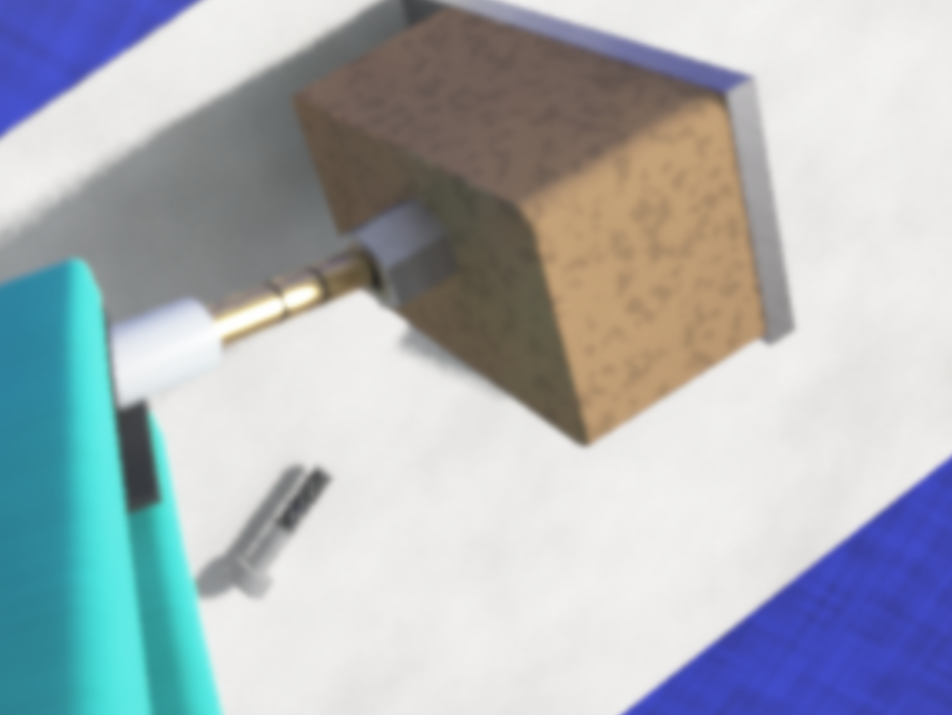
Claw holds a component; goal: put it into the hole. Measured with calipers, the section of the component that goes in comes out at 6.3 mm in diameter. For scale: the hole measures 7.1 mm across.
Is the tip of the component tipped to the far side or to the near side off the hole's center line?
far side
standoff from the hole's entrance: 0.8 mm
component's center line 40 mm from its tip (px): [139, 358]
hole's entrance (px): [368, 271]
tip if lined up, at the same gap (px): [364, 273]
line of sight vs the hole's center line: 71°
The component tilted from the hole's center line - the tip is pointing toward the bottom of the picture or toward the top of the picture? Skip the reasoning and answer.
down
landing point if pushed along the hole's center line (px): [366, 264]
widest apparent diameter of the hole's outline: 48 px
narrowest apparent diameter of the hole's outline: 16 px
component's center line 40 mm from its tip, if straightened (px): [135, 401]
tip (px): [361, 267]
